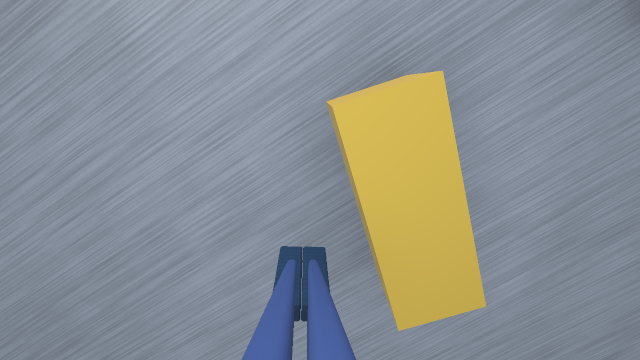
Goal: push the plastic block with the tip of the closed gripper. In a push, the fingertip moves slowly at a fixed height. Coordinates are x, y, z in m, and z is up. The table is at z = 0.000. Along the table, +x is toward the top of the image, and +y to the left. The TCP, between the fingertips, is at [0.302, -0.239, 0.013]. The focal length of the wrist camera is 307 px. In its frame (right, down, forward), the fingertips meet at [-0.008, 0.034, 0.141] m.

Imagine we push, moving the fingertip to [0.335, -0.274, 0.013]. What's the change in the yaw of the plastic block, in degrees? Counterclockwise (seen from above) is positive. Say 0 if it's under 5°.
-20
